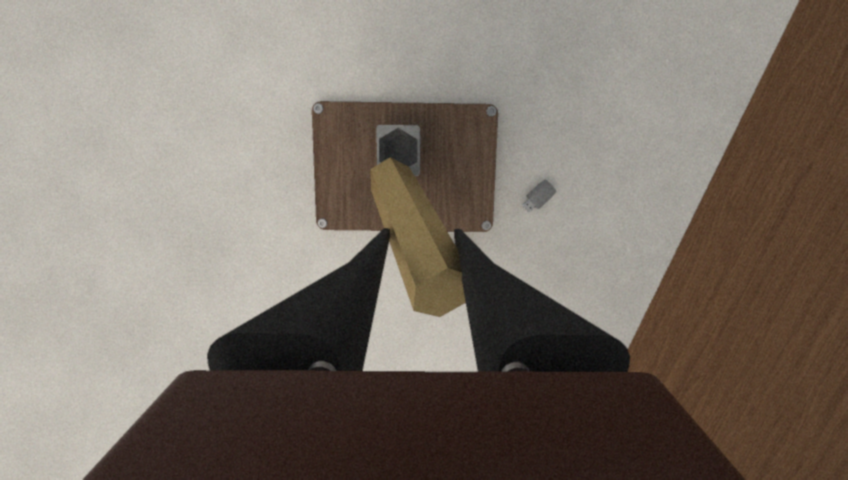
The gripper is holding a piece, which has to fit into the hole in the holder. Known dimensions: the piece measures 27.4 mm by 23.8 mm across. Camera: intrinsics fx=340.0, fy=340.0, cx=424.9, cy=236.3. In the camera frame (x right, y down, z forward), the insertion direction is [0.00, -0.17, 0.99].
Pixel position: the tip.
(390, 178)
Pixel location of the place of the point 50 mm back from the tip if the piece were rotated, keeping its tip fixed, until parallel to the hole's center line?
(379, 177)
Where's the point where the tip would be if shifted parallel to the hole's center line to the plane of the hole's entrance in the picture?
(391, 178)
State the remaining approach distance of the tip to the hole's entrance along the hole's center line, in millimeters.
Unclear when looking along the axis: probably 0 to 17 mm. A side view would settle it.
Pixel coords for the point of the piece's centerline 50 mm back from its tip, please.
(411, 223)
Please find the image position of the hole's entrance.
(398, 150)
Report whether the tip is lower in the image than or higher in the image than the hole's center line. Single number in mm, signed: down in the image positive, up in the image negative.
17.3
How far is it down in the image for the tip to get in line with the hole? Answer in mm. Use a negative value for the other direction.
-17.3
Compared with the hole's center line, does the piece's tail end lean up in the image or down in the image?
down
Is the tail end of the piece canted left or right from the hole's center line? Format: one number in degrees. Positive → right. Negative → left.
17
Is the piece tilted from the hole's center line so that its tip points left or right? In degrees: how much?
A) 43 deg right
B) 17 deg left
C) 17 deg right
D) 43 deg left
B
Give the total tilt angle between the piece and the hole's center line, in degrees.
32 deg
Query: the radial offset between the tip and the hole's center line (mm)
17.9 mm
